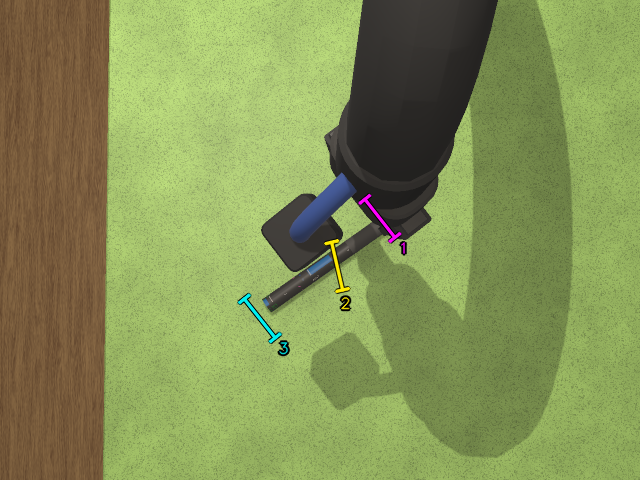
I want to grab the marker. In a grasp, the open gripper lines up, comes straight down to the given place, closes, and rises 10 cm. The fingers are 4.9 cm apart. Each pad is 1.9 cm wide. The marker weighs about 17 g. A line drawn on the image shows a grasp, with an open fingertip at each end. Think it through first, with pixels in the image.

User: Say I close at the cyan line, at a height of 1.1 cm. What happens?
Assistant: Open fingertips: (244, 298) and (275, 337)
Way in: clear.
Between the pads: nothing. They close 0.3 cm to the side of it.
Answer: The fingers miss it, and close on air.
